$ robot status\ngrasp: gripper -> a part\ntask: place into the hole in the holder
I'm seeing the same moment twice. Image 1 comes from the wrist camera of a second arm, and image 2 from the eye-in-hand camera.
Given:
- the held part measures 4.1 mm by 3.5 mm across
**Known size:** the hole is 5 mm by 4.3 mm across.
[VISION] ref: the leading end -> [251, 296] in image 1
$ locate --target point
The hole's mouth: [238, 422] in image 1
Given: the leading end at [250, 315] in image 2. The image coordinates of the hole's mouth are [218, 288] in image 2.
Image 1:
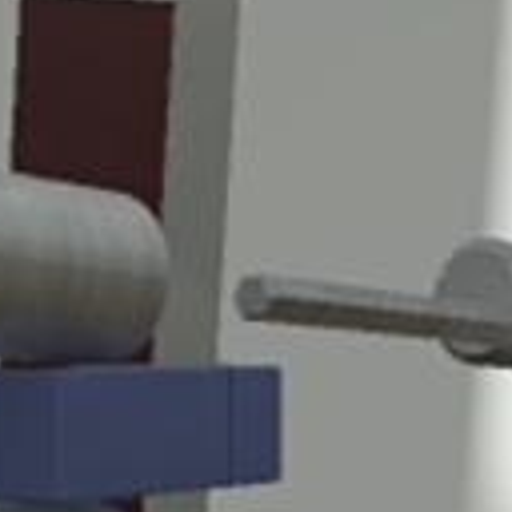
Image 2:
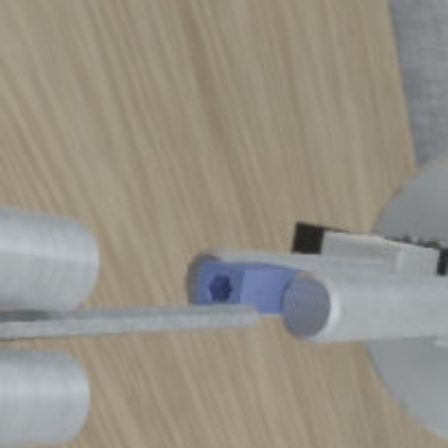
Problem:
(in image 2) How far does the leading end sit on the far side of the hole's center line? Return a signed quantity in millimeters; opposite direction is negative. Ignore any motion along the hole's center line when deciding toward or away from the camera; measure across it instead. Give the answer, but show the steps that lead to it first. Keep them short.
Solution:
Image 2: leading end at [250, 315], hole at [218, 288]
Image 1: leading end at [251, 296], hole at [238, 422]
Let g be the gap along the axis, d the offset away from image 2's camera, and s the offset downward in image 2
s ≈ 4.8 mm
In image 2 it looks -5.1 mm out along the axis: 0.51 g + 0.86 d - 0.02 s = -5.1
In image 1 it looks 1.6 mm out along the axis: 0.62 g - 0.24 d - 0.75 s = 1.6
Solving: g = 5.0 mm, d = -8.8 mm
=> -8.8

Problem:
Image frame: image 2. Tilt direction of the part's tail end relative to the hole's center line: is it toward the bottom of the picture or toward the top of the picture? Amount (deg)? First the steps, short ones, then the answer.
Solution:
Leading end at [250, 315]
50 mm back along its center line: [39, 324]
If it were straight, that would be at [57, 326]
The difference has a component of 2.5 px toward the top of the picture
At about 7.77 px/mm, that's 2.5 / 7.77 = 0.3 mm
Its tail end leans asin(0.3 / 50) = 0° that way
=> 0 degrees

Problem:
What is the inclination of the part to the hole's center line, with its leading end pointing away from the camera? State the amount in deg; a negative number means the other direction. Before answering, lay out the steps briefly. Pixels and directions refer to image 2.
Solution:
Leading end at [250, 315]
50 mm back along its center line: [39, 324]
If it were straight, that would be at [57, 326]
The difference has a component of 18.5 px further from the camera
At about 6.24 px/mm, that's 18.5 / 6.24 = 3.0 mm
Its tail end leans asin(3.0 / 50) = 3° that way, so its leading end points nearer to the camera
=> -3

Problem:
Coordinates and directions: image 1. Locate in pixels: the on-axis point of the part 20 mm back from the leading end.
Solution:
[392, 313]

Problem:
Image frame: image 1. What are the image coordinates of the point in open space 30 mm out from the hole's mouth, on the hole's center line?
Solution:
[451, 410]

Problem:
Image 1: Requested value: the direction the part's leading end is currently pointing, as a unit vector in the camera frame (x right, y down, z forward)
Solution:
[-0.48, -0.03, -0.88]

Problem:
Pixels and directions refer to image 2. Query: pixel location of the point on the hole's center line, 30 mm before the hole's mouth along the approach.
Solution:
[115, 289]

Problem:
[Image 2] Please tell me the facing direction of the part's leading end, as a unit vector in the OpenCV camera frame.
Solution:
[0.48, -0.03, 0.87]

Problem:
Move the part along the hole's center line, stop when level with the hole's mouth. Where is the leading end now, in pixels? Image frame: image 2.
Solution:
[264, 315]

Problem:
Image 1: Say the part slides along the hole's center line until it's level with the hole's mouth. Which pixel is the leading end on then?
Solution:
[211, 296]

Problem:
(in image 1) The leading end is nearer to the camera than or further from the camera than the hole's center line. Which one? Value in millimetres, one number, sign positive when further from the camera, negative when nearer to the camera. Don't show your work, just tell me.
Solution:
2.4

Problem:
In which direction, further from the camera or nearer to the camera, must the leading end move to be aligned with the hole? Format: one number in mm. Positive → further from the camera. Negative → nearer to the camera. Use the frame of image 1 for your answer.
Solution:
-2.4

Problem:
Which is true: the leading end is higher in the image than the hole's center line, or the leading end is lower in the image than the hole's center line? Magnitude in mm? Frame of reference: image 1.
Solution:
9.8 mm higher

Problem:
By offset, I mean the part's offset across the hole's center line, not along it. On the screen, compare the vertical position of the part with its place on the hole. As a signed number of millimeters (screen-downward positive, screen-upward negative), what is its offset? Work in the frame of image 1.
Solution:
-9.8 mm
